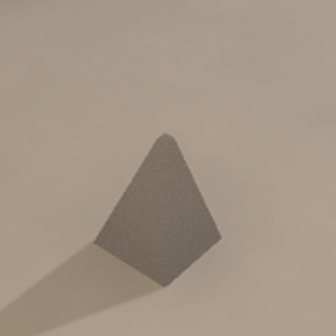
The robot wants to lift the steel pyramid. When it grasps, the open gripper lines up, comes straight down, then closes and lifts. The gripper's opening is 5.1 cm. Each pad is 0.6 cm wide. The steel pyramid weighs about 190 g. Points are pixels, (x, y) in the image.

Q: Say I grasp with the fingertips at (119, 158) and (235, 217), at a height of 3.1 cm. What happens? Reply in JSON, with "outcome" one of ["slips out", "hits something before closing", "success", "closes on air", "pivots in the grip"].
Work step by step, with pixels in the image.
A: Way in: clear.
The fingers overlap it by 1.9 cm from their tips.
Width at the pads: 1.5 cm
Once gripped, the pads press on it about 15° from head-on.
Weight: about 190 g
Center of mass: (159, 213), 0.1 cm horizontally from the middle of where it's gripped
The pads can hold that.
Answer: {"outcome": "success"}
